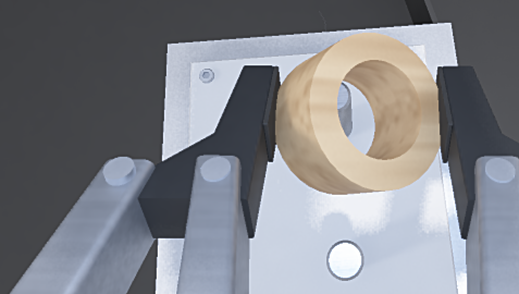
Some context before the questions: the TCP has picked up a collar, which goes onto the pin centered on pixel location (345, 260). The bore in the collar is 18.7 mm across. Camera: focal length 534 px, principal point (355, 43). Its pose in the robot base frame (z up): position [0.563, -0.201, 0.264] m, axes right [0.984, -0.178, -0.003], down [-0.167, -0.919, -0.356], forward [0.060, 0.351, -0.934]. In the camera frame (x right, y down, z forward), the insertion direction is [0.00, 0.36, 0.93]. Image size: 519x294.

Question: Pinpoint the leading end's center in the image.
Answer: (337, 122)
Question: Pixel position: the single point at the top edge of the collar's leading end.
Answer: (339, 56)
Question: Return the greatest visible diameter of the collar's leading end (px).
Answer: 141
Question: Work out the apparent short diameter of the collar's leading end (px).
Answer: 121
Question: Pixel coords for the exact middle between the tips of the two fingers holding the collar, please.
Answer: (358, 85)
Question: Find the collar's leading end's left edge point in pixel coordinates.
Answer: (272, 115)
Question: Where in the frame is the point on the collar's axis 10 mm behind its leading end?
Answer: (362, 114)
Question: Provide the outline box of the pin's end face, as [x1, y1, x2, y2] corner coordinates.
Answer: [329, 243, 360, 277]
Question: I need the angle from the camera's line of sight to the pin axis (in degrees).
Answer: 1.7
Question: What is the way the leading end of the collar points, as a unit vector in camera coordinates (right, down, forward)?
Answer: [-0.51, 0.27, 0.82]
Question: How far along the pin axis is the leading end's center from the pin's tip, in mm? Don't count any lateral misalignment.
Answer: Unclear when looking along the axis: probably 3 to 17 mm. A look from the side would help.
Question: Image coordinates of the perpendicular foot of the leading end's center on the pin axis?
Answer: (343, 262)
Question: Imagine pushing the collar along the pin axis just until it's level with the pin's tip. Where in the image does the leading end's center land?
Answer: (339, 135)
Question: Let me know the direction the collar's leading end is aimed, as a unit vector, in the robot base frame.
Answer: [-0.50, 0.13, -0.86]
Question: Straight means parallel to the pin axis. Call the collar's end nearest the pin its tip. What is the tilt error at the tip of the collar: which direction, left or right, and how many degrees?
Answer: Left, 30.8°
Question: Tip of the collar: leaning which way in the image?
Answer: Left
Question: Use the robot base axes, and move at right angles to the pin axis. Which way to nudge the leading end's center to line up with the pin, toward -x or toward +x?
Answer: -x
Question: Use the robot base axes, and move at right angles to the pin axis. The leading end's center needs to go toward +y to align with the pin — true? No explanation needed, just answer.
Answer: No
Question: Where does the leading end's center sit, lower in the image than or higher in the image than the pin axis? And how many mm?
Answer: 27.3 mm higher
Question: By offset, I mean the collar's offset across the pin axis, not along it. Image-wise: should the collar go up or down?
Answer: Down
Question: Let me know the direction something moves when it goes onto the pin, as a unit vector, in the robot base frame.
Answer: [0.00, 0.00, -1.00]
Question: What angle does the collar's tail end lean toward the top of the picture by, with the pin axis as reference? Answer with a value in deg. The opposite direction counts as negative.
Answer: -2.0
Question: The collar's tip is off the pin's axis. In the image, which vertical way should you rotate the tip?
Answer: Down
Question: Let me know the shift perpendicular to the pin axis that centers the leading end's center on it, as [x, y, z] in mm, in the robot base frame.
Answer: [-3.4, -27.1, 0.0]
